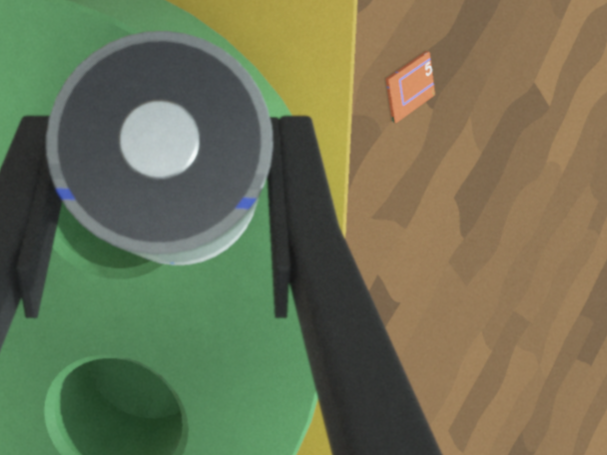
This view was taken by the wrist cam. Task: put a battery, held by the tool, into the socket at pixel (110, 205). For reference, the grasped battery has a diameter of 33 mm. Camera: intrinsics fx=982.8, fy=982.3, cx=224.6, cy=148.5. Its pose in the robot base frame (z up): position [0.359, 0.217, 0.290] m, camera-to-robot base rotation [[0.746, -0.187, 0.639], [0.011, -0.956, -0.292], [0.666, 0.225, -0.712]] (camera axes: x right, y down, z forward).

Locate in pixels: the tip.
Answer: (178, 184)

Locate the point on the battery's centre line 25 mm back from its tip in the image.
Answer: (172, 170)

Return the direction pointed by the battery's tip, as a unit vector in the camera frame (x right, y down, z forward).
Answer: [0.00, 0.14, 0.99]

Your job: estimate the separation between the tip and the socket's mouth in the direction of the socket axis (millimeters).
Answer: 20

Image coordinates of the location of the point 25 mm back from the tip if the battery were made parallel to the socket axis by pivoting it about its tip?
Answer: (148, 228)

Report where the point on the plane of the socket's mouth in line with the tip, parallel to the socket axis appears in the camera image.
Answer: (198, 156)

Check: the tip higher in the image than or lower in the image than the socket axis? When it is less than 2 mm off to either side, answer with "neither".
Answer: higher

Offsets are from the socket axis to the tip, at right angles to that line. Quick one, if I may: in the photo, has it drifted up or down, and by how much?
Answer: Up, 13 mm

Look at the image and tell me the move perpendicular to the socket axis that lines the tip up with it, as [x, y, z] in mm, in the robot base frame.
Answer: [-12.9, -13.4, -16.6]

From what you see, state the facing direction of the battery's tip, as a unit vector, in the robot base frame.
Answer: [0.61, -0.43, -0.67]

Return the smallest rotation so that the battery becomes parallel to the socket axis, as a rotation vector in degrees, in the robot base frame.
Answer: [16, -9, 20]

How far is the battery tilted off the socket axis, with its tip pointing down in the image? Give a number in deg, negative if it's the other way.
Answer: +25

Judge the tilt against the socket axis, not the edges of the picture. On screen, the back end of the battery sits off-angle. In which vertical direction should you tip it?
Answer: Down

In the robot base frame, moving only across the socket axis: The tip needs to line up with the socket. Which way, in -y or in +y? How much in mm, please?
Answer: 13 mm -y

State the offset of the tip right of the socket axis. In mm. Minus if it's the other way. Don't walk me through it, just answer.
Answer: +21

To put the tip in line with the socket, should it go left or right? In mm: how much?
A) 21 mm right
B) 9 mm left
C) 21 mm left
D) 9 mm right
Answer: C

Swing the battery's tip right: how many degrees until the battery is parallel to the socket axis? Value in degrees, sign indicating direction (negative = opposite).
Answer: +9

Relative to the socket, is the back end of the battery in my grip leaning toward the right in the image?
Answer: Yes
